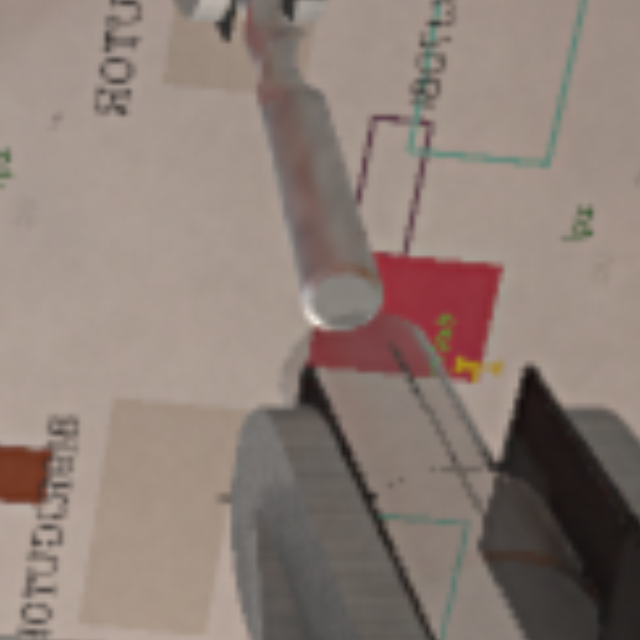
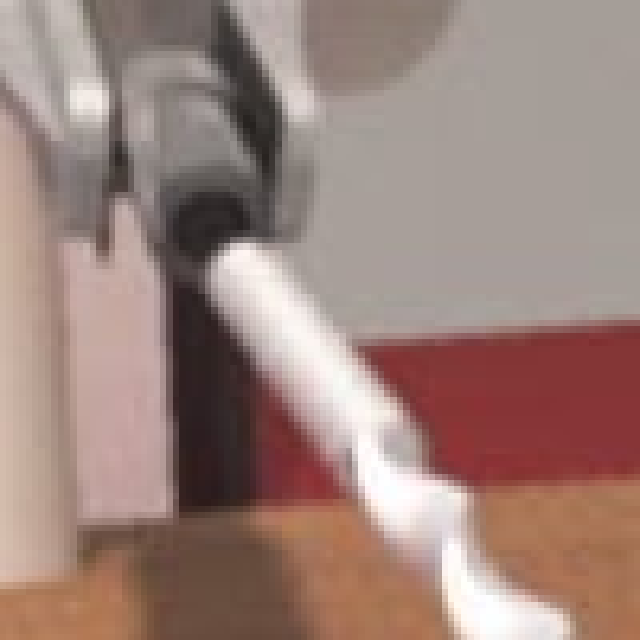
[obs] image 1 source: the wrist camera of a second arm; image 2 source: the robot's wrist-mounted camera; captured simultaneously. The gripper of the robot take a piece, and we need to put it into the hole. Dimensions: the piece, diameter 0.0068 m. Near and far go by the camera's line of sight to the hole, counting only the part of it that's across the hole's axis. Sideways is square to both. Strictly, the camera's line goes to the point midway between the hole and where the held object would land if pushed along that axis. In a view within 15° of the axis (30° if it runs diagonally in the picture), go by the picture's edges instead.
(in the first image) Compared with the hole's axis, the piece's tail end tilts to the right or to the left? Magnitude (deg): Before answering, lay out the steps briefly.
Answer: Leading end at [343, 301]
50 mm back along its center line: [282, 66]
If it were straight, that would be at [225, 65]
The difference has a component of 51.2 px to the right
At about 9.44 px/mm, that's 51.2 / 9.44 = 5.4 mm
Its tail end leans asin(5.4 / 50) = 6° that way, so its leading end points to the left
=> 6° right
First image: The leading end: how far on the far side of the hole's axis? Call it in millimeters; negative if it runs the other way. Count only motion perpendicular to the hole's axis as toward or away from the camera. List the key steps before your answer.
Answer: The first image: leading end at [343, 301], hole at [356, 377]
The second image: leading end at [242, 276], hole at [209, 225]
Let g be the gap along the axis, d the offset away from the first image's camera, and s the offset to the right in the first image
s ≈ 1.7 mm
In the first image it looks 6.3 mm out along the axis: 0.61 g - 0.79 d + 0.01 s = 6.3
In the second image it looks 0.9 mm across the axis (right is positive): 0.83 d + 0.55 s = 0.9
Solving: g = 10.2 mm, d = 0.0 mm
=> 0.0
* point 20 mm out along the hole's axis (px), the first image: [298, 254]
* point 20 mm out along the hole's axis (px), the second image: [244, 309]
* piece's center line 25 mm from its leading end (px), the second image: [331, 394]
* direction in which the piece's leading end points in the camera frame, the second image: [-0.13, -0.48, 0.87]
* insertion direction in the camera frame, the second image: [0.00, -0.49, 0.87]
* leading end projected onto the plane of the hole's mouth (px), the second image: [223, 234]
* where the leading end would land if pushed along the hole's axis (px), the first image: [376, 367]
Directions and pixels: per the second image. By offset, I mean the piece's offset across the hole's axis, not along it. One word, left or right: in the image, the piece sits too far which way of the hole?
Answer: right
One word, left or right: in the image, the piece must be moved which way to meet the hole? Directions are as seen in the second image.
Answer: left
